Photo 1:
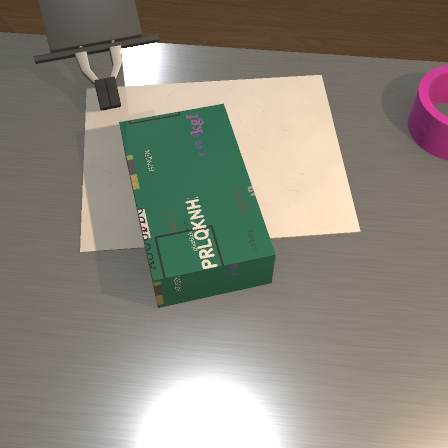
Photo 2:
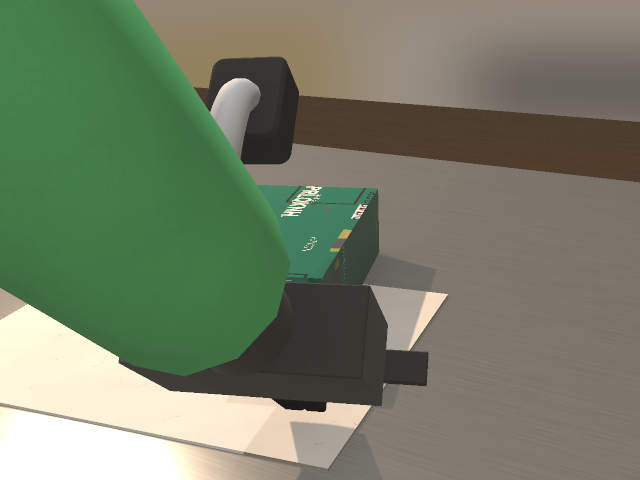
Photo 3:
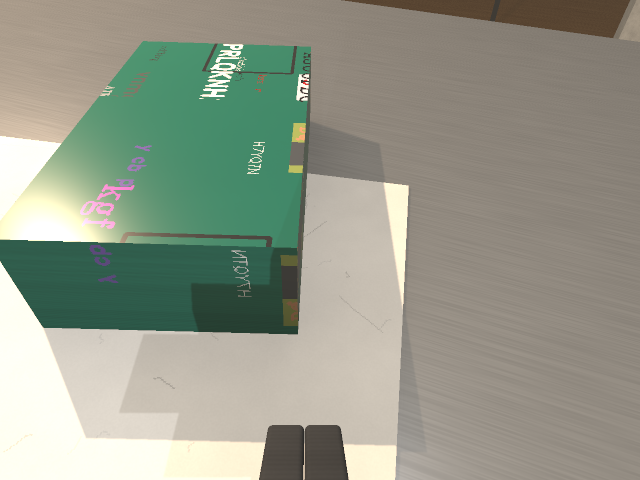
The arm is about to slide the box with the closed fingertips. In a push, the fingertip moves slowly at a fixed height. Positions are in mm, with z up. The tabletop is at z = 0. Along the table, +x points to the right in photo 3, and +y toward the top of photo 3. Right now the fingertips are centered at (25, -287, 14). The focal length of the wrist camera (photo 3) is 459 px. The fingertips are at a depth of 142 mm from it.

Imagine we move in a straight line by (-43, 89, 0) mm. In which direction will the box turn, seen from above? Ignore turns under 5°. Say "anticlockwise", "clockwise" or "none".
none

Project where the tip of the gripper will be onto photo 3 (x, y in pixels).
(214, 256)

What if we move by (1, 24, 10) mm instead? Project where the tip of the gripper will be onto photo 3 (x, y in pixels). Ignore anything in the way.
(309, 378)

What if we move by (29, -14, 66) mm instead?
(455, 406)
